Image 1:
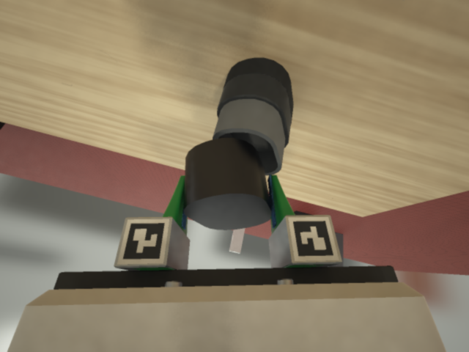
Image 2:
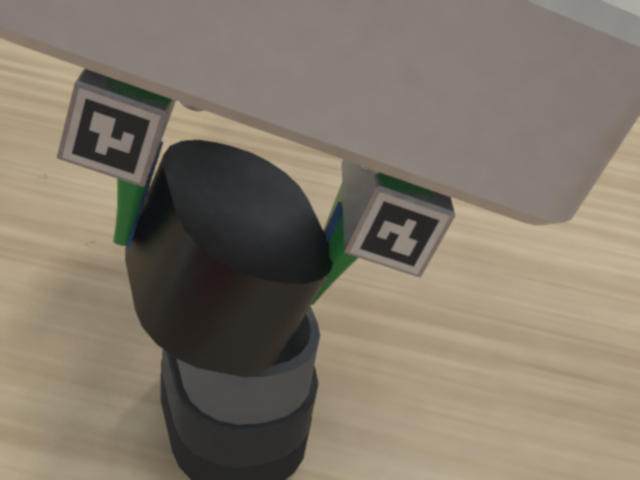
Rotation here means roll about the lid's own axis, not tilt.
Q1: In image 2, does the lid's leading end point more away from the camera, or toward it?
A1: Away
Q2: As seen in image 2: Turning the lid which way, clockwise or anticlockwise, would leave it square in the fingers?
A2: Clockwise
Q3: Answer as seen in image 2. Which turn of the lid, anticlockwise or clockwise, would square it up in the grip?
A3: Clockwise
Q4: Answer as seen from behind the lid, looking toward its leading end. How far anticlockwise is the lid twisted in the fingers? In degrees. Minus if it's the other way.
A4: 19
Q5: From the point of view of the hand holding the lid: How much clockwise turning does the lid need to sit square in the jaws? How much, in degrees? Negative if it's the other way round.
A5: 19
